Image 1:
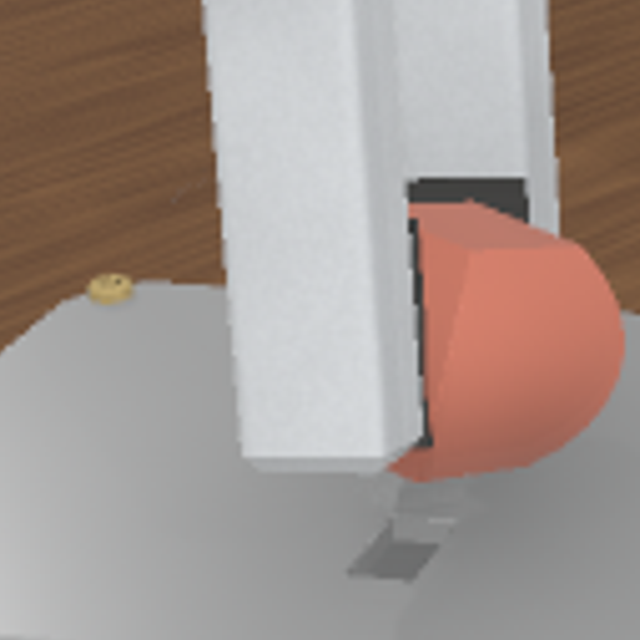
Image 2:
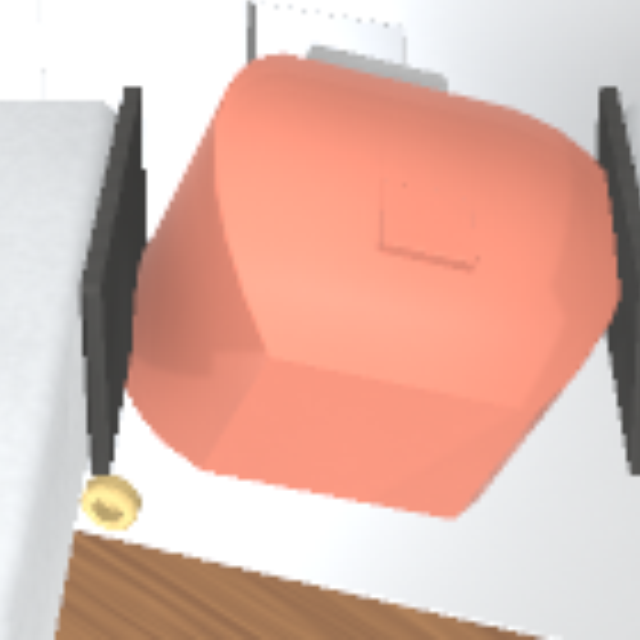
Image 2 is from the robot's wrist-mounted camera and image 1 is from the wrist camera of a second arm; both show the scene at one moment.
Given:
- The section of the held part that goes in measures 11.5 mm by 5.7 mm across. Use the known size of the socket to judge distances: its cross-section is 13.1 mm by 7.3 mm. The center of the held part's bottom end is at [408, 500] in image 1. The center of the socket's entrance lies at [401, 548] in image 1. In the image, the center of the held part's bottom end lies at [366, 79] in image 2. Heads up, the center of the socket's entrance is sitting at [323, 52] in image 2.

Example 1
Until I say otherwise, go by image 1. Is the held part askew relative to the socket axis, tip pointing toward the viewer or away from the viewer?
Toward
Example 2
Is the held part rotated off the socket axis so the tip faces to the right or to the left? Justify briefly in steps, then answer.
Tip at [408, 500]
30 mm back along its center line: [472, 225]
If it were straight, that would be at [381, 230]
The difference has a component of 92.1 px to the right
At about 9.93 px/mm, that's 92.1 / 9.93 = 9.3 mm
Its rear end leans asin(9.3 / 30) = 18° that way, so its tip points to the left
Answer: Left
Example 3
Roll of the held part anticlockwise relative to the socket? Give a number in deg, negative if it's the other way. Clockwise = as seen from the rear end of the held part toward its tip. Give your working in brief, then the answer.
Across its tip, its midline runs from [388, 491] to [427, 509]
Matched to the socket, that would run from [384, 492] to [431, 508]
So it's rolled about 20° clockwise
Answer: -20
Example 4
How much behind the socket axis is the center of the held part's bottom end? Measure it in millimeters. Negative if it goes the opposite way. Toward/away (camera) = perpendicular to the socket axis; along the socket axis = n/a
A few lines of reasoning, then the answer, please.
Image 1: tip at [408, 500], socket at [401, 548]
Image 2: tip at [366, 79], socket at [323, 52]
Let g be the gap along the axis, d the offset away from image 1's camera, and s the offset to the right in image 1
s ≈ 1.2 mm
In image 1 it looks 4.9 mm out along the axis: 0.89 g + 0.45 d = 4.9
In image 2 it looks 0.6 mm out along the axis: 0.63 g - 0.51 d + 0.59 s = 0.6
Solving: g = 3.3 mm, d = 4.3 mm
Answer: 4.3
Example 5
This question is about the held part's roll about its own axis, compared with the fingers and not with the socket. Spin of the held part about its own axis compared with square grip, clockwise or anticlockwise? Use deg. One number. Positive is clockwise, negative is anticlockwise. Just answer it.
20
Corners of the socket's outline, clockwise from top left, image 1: [391, 517], [455, 522], [412, 580], [345, 574]
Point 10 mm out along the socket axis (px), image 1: [392, 460]
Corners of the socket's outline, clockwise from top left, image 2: [247, 2], [403, 28], [400, 102], [247, 75]
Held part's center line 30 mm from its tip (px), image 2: [366, 441]
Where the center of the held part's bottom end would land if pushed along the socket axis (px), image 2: [376, 55]
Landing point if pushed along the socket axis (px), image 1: [410, 528]
